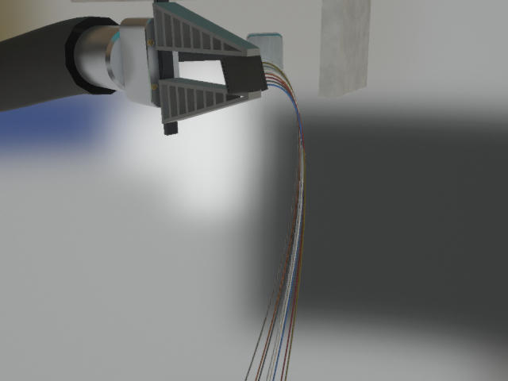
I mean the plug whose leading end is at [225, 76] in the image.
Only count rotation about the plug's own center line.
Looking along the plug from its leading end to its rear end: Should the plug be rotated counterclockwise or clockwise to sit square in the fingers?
Clockwise
